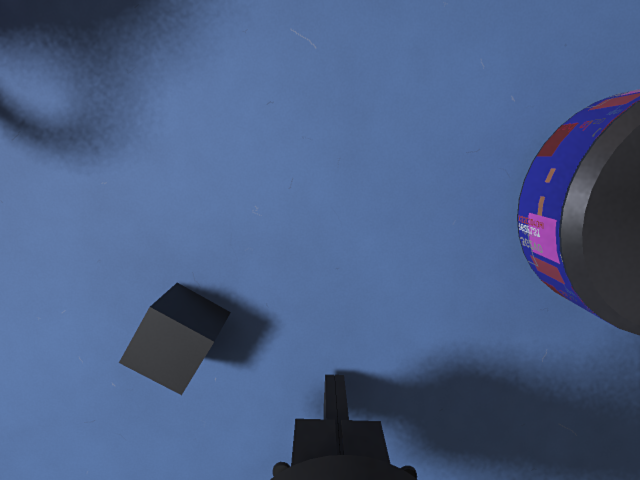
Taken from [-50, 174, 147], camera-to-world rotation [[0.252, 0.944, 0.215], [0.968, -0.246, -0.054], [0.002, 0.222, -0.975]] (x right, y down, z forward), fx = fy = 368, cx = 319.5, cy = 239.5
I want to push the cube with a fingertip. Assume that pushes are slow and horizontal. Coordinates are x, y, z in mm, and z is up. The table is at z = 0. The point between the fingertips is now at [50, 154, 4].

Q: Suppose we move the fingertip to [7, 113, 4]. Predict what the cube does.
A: It slides, and turns counterclockwise by about 30° (seen from above).
